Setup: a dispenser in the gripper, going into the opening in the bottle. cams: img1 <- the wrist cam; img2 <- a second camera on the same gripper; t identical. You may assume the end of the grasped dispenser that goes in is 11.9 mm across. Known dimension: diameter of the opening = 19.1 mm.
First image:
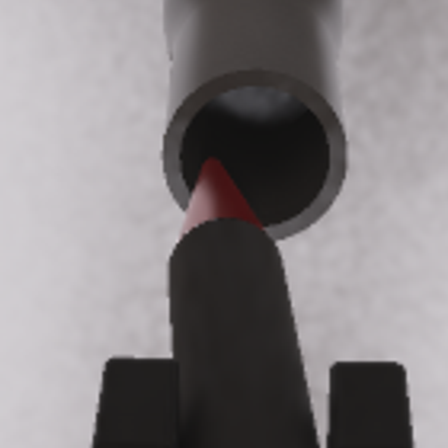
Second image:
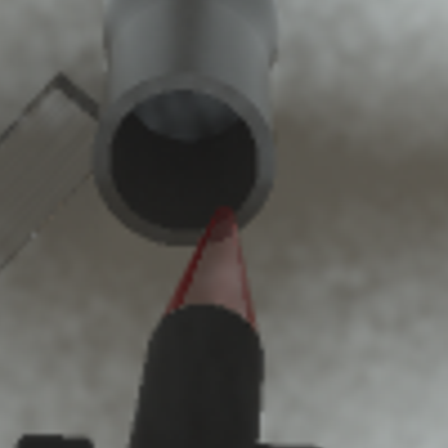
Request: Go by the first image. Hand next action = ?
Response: Swing the dispenser's back end 3.4° left and 3.4° away from the camera, pivoting on its tip. Shift the dispenser 5.3 mm right and 2.8 mm away from the camera. Then slide it straight in.
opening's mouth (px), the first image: (255, 158)
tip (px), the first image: (212, 167)
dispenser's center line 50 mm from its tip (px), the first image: (234, 340)
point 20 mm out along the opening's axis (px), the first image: (255, 225)
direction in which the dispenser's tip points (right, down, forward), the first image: [-0.07, -0.49, 0.87]
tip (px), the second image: (224, 214)
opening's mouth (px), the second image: (183, 161)
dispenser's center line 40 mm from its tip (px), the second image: (200, 393)
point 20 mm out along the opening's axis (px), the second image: (180, 225)
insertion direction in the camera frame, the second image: [0.07, -0.20, 0.98]
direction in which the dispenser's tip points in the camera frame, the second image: [0.13, -0.25, 0.96]
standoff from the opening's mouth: 9.8 mm
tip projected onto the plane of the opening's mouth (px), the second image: (224, 183)
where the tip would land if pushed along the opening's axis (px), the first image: (213, 137)
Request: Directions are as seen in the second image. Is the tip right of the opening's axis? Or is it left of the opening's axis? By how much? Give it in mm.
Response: right, 5.3 mm
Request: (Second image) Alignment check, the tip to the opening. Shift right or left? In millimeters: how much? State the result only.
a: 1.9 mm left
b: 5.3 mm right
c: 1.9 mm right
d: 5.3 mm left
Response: d
